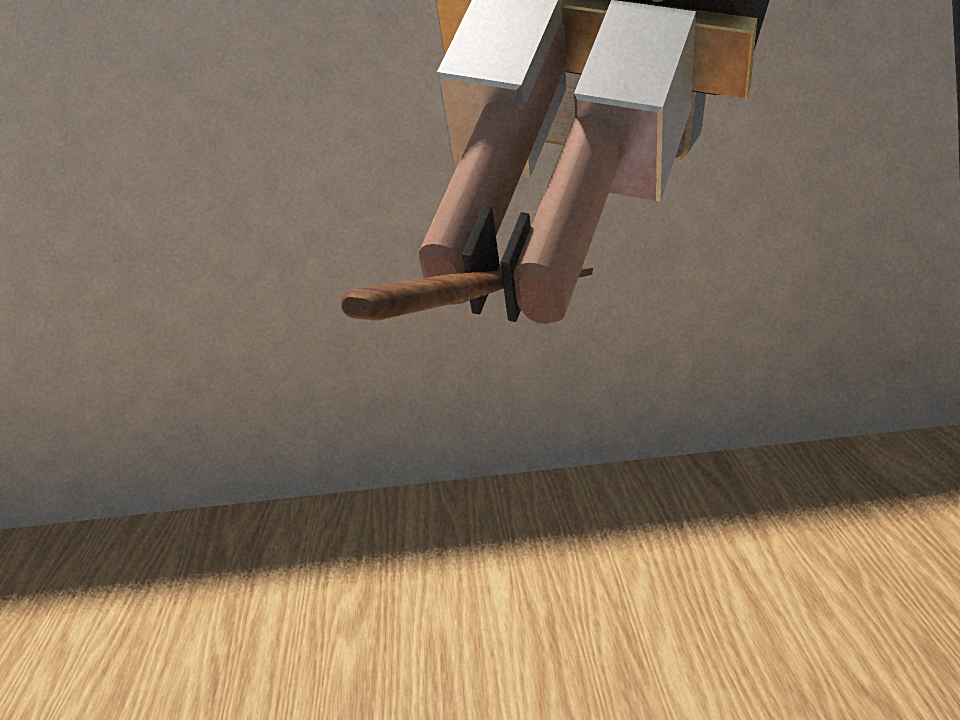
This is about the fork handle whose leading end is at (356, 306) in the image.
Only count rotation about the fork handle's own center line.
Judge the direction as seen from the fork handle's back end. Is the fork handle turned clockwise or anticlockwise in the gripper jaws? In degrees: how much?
clockwise, 5 deg
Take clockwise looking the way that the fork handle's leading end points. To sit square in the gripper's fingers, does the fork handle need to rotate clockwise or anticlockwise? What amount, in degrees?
anticlockwise, 5 deg
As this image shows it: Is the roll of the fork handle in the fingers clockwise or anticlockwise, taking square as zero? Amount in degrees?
anticlockwise, 5 deg
